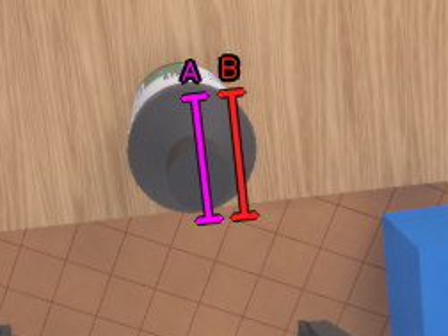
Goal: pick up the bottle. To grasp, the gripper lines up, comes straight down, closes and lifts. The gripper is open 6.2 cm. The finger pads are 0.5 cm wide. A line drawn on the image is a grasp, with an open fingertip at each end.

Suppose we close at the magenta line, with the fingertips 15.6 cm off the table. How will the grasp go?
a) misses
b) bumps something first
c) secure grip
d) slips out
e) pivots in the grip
c
